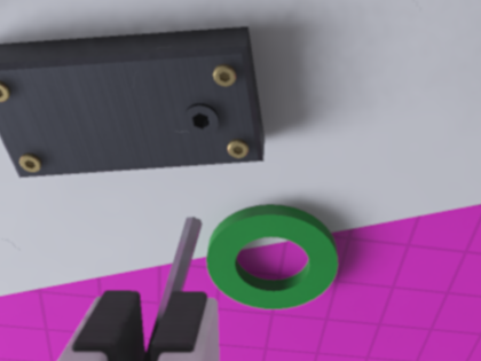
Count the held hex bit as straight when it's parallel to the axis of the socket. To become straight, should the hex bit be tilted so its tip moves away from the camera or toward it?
It should be tilted so its tip moves away from the camera.

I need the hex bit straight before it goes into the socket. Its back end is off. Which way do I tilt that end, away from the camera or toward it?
Toward the camera.

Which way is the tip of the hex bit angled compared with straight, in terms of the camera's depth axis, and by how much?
Toward the camera, 24°

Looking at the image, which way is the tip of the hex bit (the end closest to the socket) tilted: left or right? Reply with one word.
right

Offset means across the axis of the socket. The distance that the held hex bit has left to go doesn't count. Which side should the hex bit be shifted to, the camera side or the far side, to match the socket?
The camera side, 1.2 mm.

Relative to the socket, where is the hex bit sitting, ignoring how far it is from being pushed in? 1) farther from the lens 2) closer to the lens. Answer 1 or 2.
1

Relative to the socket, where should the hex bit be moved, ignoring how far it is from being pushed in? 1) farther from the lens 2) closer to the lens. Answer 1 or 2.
2

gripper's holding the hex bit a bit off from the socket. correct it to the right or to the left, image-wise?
to the left

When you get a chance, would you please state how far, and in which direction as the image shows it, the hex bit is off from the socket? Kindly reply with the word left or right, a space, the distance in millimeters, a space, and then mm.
right 2.0 mm
